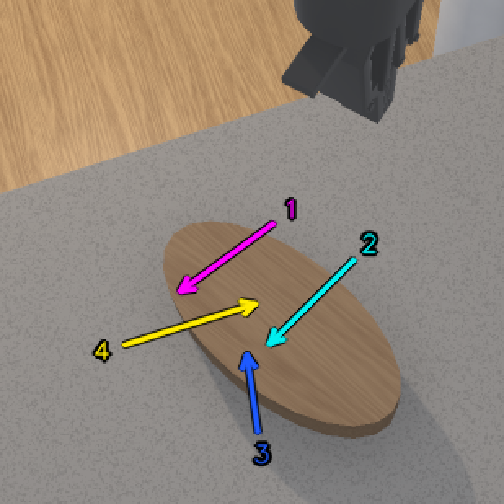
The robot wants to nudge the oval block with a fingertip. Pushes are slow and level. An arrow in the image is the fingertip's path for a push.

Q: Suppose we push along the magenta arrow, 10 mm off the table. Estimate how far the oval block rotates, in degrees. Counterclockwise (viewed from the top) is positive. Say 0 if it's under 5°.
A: 36
